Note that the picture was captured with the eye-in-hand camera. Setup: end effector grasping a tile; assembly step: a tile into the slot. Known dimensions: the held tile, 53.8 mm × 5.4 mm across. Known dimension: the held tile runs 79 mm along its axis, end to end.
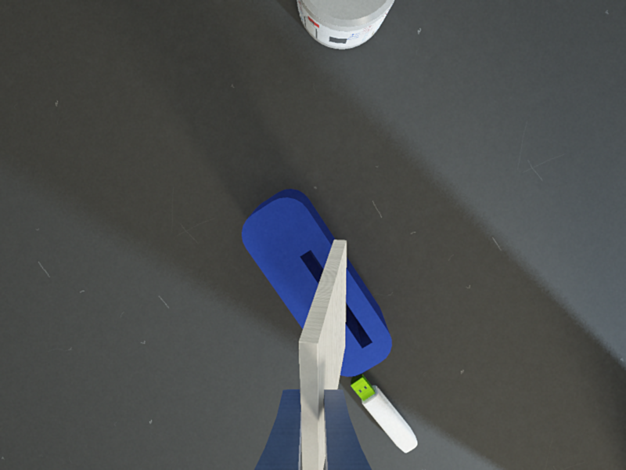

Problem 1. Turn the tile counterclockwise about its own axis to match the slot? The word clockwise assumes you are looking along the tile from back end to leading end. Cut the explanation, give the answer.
Yes
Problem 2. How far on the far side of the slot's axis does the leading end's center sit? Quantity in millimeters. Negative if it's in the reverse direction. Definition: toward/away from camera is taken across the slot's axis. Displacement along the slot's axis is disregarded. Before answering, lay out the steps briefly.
Leading end at [339, 295], slot at [337, 300]
Gap along the axis ≈ 5.5 mm
Pushed straight in, it lands at [339, 291]
Its miss has a component of 9.0 px closer to the camera
Scale that way ≈ 2.03 px/mm
Offset = 9.0 / 2.03 = 4.4 mm
So: -4.4
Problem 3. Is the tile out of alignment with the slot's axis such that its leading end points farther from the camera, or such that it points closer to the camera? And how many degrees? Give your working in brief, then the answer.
Leading end at [339, 295]
50 mm back along its center line: [324, 361]
If it were straight, that would be at [346, 345]
The difference has a component of 15.1 px farther from the camera
At about 2.63 px/mm, that's 15.1 / 2.63 = 5.7 mm
Its back end leans asin(5.7 / 50) = 7° that way, so its leading end points closer to the camera
So: 7 deg closer
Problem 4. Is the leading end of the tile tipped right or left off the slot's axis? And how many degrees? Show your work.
Leading end at [339, 295]
50 mm back along its center line: [324, 361]
If it were straight, that would be at [346, 345]
The difference has a component of 24.6 px left
At about 2.85 px/mm, that's 24.6 / 2.85 = 8.6 mm
Its back end leans asin(8.6 / 50) = 10° that way, so its leading end points right
So: 10 deg right
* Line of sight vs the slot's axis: 21 deg
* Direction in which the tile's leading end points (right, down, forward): [0.17, -0.35, 0.92]
